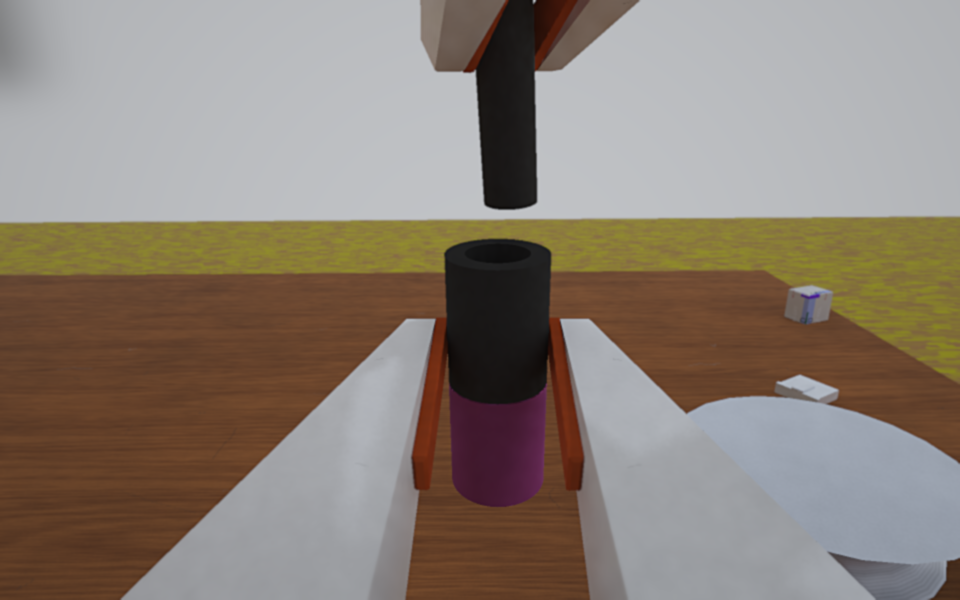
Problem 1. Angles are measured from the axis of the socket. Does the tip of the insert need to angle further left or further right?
Further left
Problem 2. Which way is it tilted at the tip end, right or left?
right
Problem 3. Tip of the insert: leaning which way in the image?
Right
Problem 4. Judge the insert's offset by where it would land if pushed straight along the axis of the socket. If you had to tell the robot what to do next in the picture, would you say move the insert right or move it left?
I'd say move it left.
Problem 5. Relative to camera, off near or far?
Far
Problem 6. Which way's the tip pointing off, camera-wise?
Away from the camera.
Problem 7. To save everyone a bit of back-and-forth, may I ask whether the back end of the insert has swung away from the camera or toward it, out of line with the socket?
Toward
